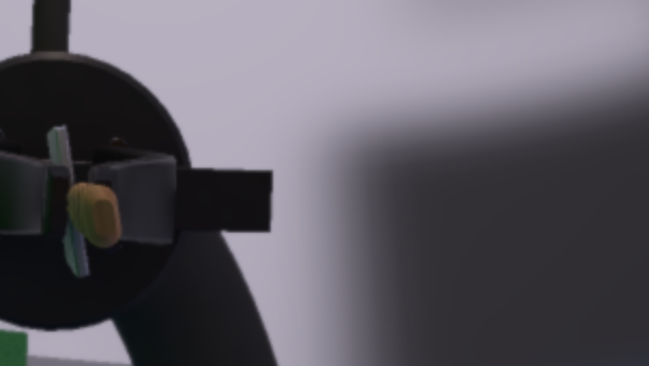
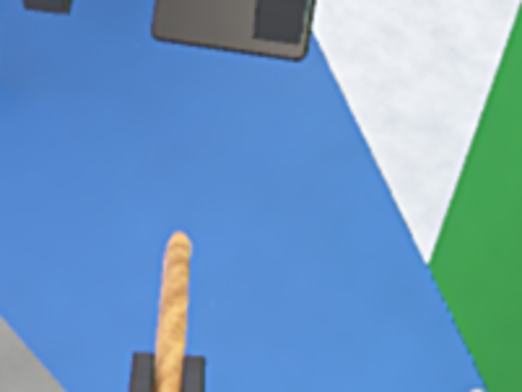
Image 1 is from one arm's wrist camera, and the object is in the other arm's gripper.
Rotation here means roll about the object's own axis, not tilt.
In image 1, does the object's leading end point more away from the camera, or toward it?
Toward
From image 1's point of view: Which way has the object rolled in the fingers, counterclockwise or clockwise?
Counterclockwise
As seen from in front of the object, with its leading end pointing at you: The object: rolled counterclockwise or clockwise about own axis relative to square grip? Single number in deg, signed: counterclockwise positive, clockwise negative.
12
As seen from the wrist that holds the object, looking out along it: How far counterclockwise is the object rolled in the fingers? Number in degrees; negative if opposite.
-12
